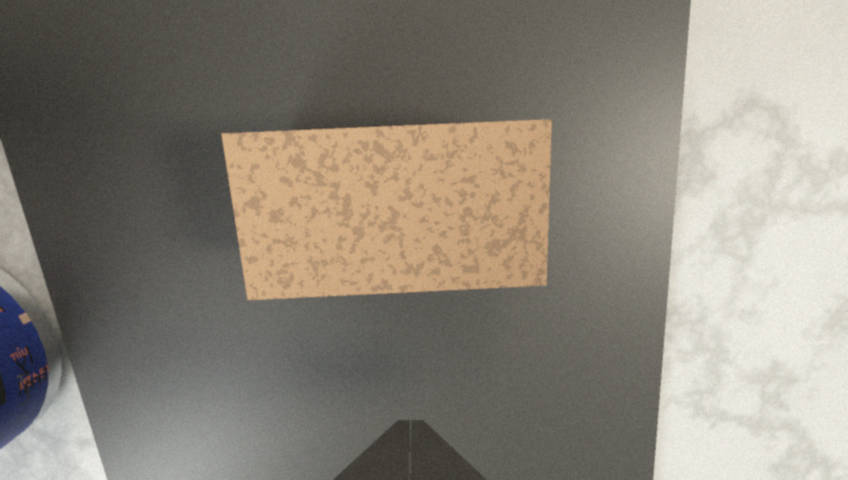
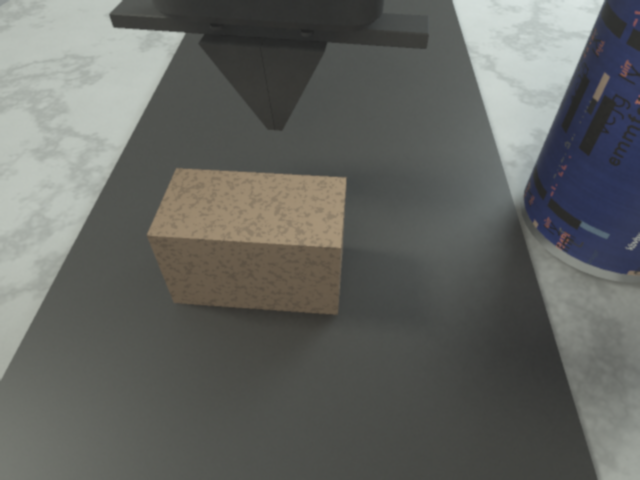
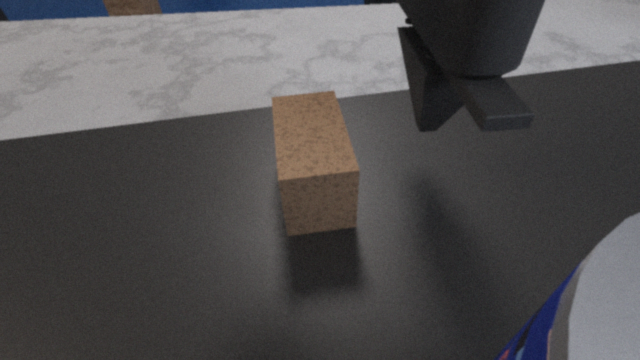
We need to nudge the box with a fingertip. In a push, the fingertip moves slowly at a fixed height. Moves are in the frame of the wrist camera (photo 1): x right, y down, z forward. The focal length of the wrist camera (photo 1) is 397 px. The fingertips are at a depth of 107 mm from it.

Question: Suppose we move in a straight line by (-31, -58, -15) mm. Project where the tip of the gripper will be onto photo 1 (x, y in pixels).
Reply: (276, 212)

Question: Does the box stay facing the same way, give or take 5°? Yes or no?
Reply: No
